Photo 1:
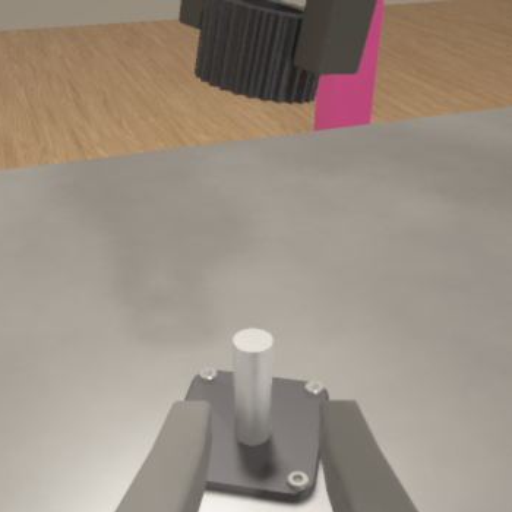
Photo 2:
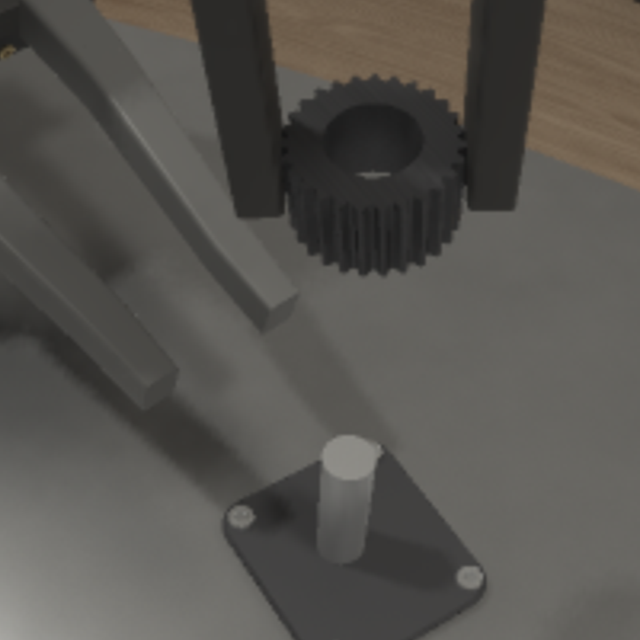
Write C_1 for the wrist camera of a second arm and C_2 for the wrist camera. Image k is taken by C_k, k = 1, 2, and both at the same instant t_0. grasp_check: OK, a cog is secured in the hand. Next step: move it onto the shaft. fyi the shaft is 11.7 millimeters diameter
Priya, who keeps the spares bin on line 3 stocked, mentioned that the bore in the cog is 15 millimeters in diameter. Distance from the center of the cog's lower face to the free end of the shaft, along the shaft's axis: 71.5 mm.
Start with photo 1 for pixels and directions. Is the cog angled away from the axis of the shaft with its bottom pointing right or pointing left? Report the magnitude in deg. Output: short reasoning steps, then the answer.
Bottom at (255, 85)
10 mm back along its center line: (264, 37)
If it were straight, that would be at (255, 37)
The difference has a component of 8.7 px right
At about 4.6 px/mm, that's 8.7 / 4.6 = 1.9 mm
Its top leans asin(1.9 / 10) = 11° that way, so its bottom points left
Answer: left, 11°
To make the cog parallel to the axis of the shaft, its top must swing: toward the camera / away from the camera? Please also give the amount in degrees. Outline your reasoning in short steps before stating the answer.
Bottom at (255, 85)
10 mm back along its center line: (264, 37)
If it were straight, that would be at (255, 37)
The difference has a component of 0.6 px away from the camera
At about 1.02 px/mm, that's 0.6 / 1.02 = 0.6 mm
Its top leans asin(0.6 / 10) = 3° that way, so its bottom points toward the camera
Answer: toward, 3°
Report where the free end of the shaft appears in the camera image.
(253, 340)
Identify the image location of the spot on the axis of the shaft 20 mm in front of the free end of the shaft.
(253, 281)
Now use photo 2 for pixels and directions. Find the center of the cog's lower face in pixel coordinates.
(375, 207)
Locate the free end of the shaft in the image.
(349, 457)
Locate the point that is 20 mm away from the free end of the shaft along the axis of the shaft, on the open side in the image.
(354, 400)
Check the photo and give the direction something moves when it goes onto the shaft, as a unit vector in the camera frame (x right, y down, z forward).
[-0.07, 0.53, 0.85]
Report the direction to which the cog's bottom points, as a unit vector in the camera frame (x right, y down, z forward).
[0.02, 0.37, 0.93]
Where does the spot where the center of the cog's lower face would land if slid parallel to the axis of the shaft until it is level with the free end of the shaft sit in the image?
(349, 457)
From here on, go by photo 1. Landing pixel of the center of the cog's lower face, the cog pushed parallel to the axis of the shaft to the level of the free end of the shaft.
(252, 340)
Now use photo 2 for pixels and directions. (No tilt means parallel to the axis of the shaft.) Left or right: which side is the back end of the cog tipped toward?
Left
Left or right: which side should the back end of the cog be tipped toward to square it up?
Right
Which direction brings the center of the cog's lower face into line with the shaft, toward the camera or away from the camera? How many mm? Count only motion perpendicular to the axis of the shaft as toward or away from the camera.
0.0 mm
